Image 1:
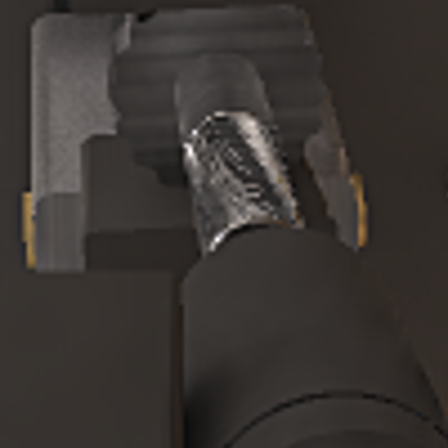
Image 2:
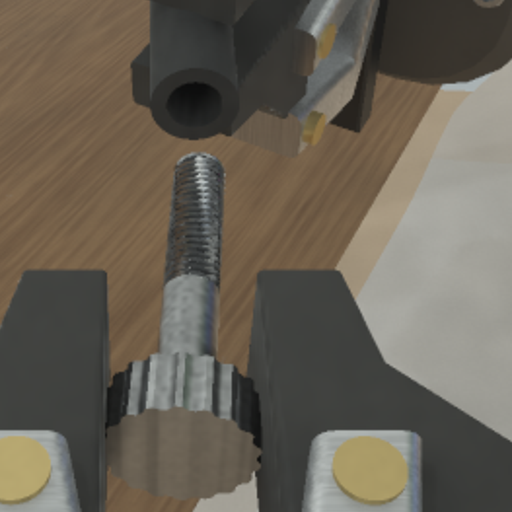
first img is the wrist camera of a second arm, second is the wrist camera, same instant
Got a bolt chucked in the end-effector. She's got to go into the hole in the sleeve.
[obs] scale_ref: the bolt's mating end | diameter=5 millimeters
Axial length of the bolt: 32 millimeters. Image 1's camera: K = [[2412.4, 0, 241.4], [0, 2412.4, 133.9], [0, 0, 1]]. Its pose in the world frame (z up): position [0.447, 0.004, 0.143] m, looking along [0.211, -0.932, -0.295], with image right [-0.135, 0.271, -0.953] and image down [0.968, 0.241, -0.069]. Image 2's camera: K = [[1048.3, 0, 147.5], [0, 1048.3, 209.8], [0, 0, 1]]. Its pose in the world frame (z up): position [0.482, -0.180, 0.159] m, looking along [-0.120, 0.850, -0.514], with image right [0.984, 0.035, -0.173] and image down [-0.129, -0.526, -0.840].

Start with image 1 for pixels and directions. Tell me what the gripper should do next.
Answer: Swing the bolt's tail end 5 degrees to the far side, pivoting on its tip. Then push it straight in.
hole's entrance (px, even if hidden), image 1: (281, 338)
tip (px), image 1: (259, 269)
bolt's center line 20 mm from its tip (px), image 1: (227, 132)
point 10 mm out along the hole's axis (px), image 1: (260, 268)
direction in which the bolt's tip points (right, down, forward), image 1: [0.08, 0.30, -0.95]
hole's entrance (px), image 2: (194, 105)
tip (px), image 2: (199, 170)
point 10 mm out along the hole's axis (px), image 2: (198, 168)
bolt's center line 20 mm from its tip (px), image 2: (188, 331)
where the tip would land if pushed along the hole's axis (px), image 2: (195, 105)
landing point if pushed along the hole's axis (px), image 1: (280, 340)
